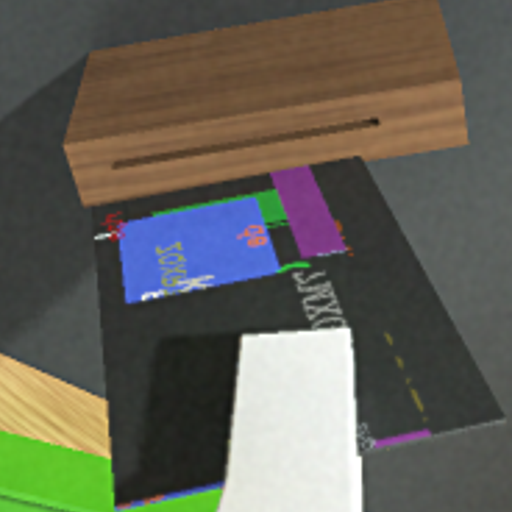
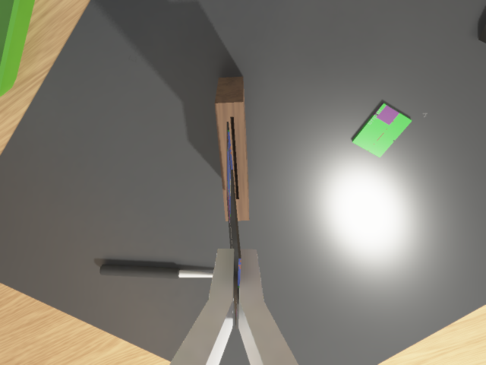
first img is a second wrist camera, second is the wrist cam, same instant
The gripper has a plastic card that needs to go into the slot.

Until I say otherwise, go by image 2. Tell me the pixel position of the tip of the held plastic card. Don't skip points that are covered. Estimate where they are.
[227, 161]
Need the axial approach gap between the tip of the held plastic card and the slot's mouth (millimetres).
7
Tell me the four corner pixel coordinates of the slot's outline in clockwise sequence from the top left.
[230, 117], [233, 117], [239, 198], [236, 198]
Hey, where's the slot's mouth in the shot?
[234, 160]
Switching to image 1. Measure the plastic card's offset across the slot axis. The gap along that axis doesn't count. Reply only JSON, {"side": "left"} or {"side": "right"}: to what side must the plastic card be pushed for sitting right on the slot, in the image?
{"side": "right"}
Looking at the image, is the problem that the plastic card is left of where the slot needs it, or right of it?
It's left of it.
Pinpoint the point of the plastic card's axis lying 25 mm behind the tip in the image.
[247, 243]
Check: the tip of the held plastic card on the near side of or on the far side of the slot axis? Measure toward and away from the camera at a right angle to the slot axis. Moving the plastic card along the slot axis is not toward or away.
far side
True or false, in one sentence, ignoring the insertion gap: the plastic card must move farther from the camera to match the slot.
False, it must not move farther from the camera.
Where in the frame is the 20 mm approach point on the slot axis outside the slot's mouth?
[241, 199]
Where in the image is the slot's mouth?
[244, 144]
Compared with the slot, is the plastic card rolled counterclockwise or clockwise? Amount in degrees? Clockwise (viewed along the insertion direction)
4° clockwise
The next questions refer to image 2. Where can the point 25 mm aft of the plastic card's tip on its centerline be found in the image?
[229, 192]
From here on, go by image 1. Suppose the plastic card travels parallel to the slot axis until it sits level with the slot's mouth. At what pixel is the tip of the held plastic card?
[229, 163]
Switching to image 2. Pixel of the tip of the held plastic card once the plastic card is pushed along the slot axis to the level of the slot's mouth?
[227, 155]
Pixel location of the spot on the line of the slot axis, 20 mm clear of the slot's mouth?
[234, 179]
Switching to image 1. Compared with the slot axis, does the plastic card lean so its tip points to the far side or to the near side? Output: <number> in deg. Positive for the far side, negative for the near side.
7
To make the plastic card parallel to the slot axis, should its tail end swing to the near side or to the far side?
far side
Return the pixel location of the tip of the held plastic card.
[228, 182]
